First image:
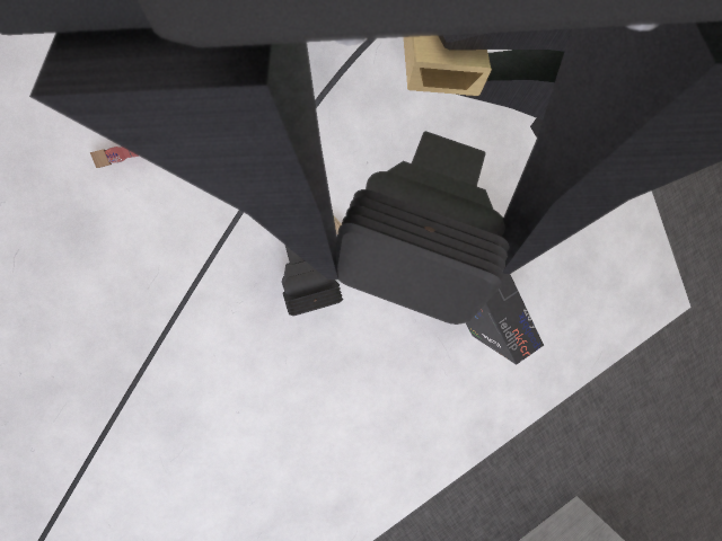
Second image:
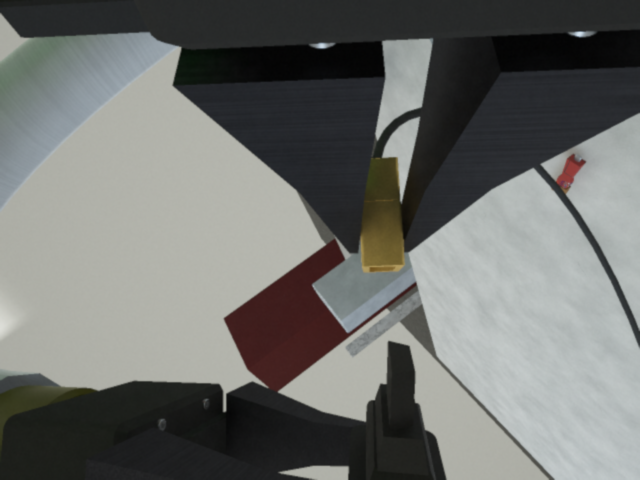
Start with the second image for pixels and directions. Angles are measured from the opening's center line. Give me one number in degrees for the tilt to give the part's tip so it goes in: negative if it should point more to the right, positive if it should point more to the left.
+4.9°
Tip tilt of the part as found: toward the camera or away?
As found, the tip is tilted 20.4° toward the camera.
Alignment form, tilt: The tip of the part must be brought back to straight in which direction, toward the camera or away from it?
The tip must be brought back 20.4° away from the camera.
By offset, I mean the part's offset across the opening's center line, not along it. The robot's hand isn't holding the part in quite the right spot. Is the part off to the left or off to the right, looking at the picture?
It's off to the right.
